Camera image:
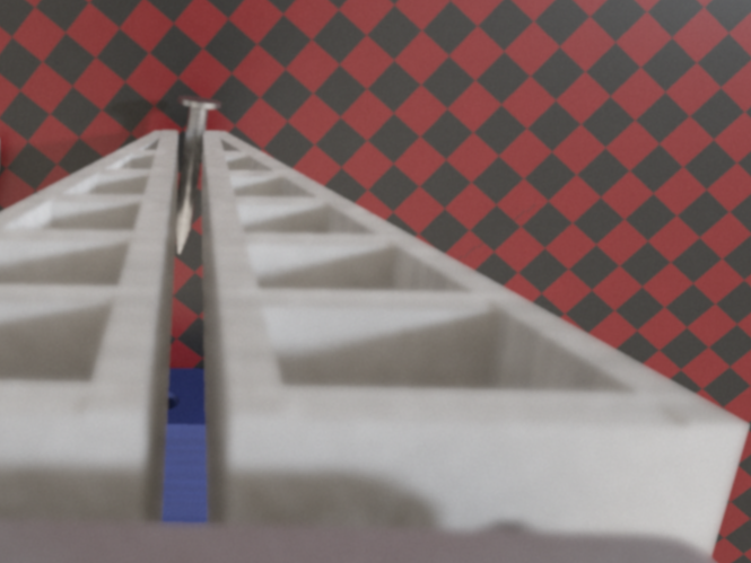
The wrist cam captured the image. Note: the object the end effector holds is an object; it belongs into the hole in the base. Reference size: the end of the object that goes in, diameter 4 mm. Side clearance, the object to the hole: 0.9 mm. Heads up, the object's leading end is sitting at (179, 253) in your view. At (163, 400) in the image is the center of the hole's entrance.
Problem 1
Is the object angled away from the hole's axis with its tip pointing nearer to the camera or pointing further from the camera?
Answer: nearer
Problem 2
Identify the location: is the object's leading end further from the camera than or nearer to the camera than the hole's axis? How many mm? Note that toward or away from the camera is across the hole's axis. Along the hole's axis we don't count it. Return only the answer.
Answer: 0.5 mm further
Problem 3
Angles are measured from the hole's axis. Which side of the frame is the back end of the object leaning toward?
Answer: Right
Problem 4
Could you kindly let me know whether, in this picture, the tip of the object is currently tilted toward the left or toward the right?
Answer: The tip is tilted toward the left.
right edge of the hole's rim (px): (176, 400)
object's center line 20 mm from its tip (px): (191, 161)
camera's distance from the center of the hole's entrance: 17.9 cm
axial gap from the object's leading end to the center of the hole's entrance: 36.0 mm
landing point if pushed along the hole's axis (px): (177, 399)
